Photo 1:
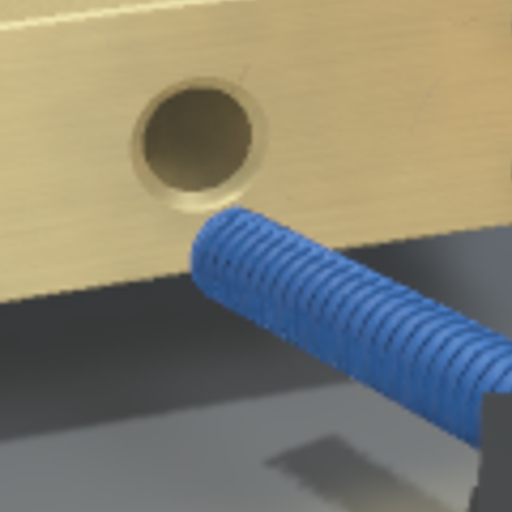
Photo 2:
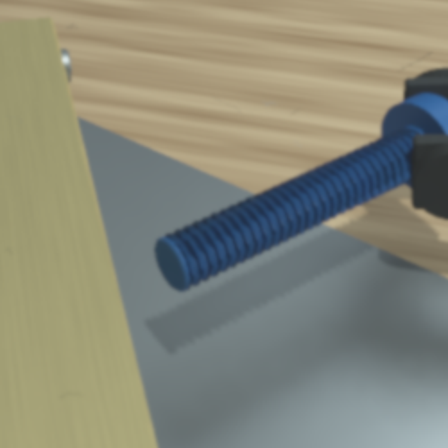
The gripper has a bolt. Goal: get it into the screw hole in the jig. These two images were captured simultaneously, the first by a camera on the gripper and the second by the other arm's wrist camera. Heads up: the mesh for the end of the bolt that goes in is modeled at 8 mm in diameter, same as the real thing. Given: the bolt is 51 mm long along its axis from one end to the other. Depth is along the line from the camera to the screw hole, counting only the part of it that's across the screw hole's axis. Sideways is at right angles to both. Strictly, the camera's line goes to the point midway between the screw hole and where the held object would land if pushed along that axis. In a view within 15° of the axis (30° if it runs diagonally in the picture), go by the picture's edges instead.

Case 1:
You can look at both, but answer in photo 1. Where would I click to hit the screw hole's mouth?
[200, 144]

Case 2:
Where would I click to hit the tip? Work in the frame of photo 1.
[227, 251]

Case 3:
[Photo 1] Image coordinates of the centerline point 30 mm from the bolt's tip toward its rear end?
[468, 381]

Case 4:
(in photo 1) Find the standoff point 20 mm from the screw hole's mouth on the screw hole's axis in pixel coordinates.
[254, 232]

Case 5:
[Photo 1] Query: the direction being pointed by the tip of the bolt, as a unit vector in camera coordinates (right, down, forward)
[-0.66, -0.40, 0.64]

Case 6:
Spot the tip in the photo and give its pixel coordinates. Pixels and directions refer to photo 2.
[169, 265]

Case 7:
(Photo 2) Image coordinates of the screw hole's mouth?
[92, 243]

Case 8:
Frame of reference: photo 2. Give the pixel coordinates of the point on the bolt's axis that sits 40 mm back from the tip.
[388, 162]

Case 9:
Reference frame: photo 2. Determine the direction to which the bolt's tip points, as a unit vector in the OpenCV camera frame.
[-0.84, 0.30, -0.44]

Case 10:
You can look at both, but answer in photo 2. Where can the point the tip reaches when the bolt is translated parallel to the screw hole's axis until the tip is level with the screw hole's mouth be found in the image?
[93, 276]

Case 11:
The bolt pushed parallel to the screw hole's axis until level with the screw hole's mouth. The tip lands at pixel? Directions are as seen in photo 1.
[202, 206]

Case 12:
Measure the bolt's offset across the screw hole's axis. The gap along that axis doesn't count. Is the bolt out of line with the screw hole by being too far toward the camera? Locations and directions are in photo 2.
No

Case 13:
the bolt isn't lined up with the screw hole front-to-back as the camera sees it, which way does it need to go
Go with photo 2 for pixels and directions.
forward, toward the camera

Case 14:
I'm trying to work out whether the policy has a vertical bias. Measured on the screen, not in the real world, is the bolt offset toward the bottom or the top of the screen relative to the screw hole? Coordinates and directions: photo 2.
Bottom

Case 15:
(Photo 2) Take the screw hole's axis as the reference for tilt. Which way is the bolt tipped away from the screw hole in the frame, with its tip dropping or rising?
dropping

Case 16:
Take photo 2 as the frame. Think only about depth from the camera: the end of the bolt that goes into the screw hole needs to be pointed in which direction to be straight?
Away from the camera

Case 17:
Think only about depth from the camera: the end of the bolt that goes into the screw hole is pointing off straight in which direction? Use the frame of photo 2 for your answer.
Toward the camera

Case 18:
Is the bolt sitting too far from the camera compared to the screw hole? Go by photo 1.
Yes
